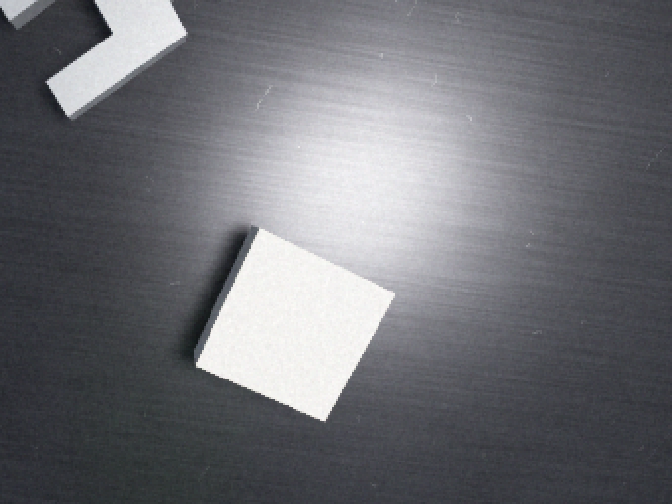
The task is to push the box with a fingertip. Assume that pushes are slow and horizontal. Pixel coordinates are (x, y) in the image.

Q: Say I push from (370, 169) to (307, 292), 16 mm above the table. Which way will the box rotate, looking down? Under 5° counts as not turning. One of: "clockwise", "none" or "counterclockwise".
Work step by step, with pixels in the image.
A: In the image, it goes mostly down.
The center of mass is at (288, 324).
The push's line passes through the center of mass.
Pushing down, through the center of mass, slides it with almost no turn.
Answer: none
